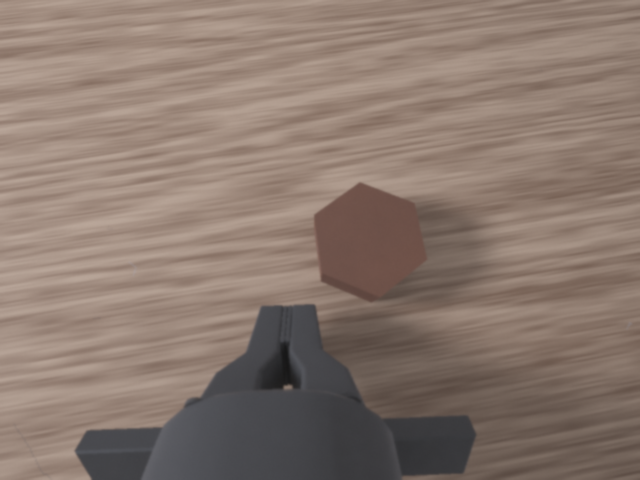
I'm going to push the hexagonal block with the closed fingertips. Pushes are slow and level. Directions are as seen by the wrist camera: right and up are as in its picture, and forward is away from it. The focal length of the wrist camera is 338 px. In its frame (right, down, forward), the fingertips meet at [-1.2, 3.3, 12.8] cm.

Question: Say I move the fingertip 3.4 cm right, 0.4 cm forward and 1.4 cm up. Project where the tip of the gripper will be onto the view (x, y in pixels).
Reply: [376, 289]

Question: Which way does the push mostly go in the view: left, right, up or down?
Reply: right

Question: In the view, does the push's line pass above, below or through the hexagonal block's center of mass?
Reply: Below it

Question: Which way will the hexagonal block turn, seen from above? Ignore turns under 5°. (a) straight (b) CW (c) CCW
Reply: c

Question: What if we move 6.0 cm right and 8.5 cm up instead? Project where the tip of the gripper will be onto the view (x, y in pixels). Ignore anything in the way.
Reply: [446, 103]

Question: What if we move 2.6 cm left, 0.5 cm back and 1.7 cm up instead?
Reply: [217, 283]

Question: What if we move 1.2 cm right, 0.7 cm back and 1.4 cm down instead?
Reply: [320, 371]
